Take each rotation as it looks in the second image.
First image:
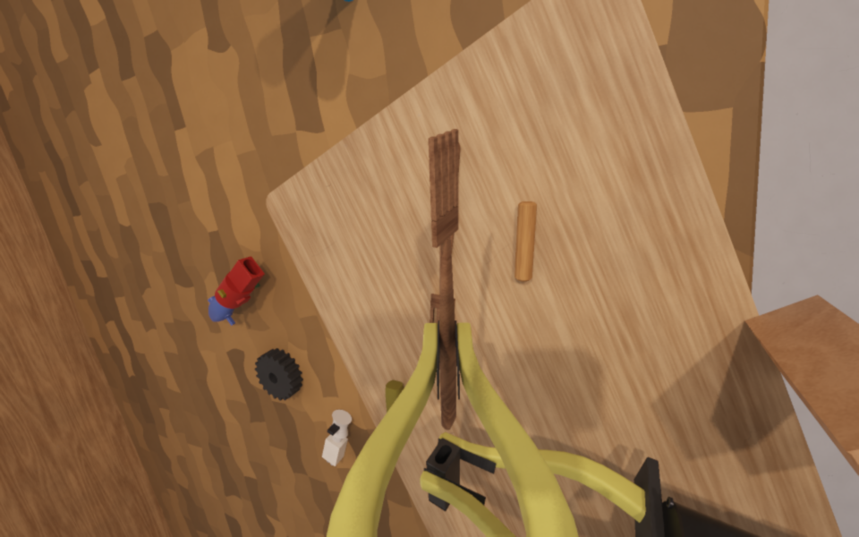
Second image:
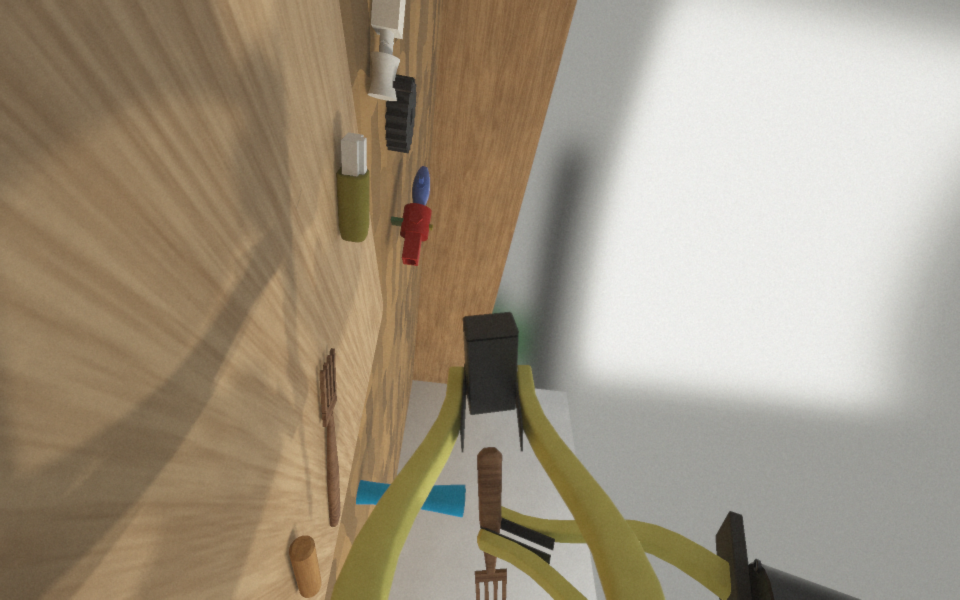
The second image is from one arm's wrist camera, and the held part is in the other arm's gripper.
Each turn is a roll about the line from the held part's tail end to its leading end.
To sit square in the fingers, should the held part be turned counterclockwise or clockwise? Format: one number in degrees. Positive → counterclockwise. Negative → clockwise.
-26.8
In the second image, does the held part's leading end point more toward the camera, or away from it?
Toward
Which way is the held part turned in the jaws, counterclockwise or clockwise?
Counterclockwise
